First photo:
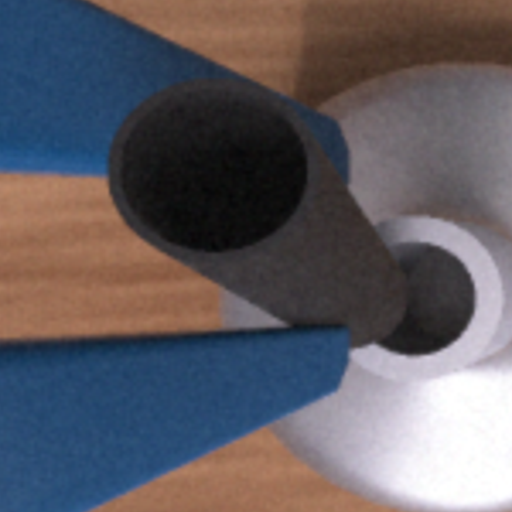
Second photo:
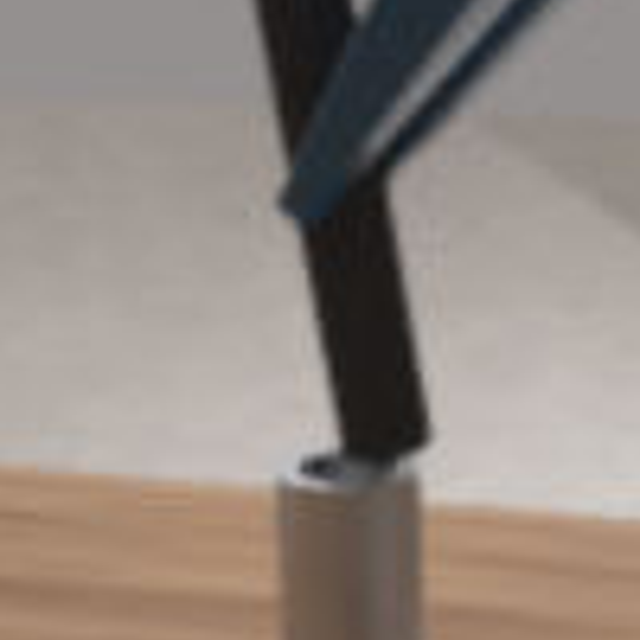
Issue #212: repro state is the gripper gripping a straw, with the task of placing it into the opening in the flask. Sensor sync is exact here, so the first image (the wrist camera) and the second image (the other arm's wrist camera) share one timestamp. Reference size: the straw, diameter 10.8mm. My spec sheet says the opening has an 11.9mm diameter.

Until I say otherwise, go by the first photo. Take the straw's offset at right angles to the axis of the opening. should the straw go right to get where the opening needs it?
yes
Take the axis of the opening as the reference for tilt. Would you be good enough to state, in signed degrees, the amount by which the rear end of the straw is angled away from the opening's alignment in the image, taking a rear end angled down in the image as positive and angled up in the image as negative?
-7°
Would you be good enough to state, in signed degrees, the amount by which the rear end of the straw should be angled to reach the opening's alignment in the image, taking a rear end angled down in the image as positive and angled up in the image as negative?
+7°
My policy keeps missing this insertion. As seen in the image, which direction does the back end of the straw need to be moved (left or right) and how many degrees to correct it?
Left, 5 degrees
